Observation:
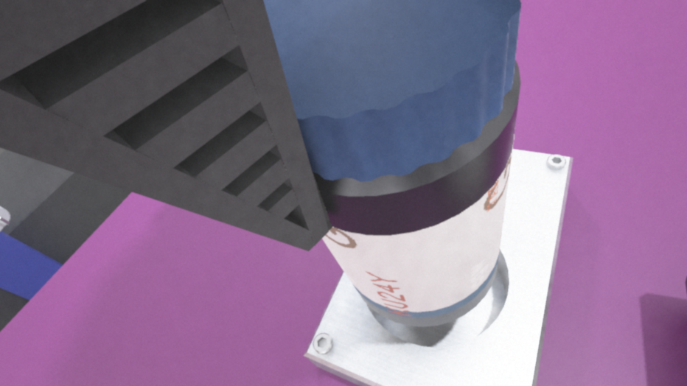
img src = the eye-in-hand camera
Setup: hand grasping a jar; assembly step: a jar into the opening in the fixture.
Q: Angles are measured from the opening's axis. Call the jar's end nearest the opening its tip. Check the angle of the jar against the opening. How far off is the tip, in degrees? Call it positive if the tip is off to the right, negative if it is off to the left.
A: +1.5°

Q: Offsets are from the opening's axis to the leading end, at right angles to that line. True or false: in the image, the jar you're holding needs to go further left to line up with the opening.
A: False

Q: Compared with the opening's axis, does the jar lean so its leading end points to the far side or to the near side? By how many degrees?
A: 1.6° to the far side

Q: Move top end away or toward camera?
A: away

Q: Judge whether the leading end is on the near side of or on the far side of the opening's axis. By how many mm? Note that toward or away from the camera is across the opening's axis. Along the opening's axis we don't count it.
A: 2 mm to the near side
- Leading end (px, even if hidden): [420, 255]
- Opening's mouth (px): [431, 272]
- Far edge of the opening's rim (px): [421, 213]
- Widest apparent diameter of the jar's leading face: 133 px
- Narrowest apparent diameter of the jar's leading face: 120 px
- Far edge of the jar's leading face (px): [412, 201]
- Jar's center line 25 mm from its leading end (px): [409, 212]
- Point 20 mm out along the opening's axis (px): [427, 244]
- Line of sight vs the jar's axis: 26.1°
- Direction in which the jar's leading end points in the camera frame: [0.26, 0.56, 0.79]
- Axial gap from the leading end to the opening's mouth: 16 mm
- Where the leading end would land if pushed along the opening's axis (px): [424, 277]
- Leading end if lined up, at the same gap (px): [428, 249]
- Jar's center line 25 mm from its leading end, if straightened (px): [412, 210]
